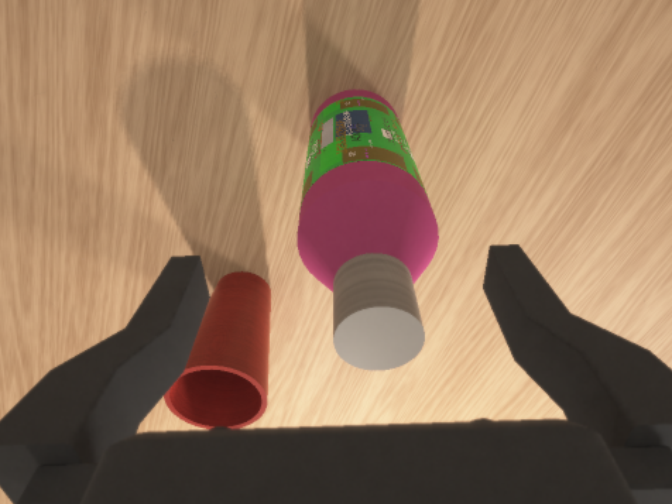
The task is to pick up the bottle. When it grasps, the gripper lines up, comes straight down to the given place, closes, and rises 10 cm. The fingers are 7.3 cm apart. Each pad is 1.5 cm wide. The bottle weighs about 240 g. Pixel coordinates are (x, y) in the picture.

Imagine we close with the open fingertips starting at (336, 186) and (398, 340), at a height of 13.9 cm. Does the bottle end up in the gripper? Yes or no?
Yes
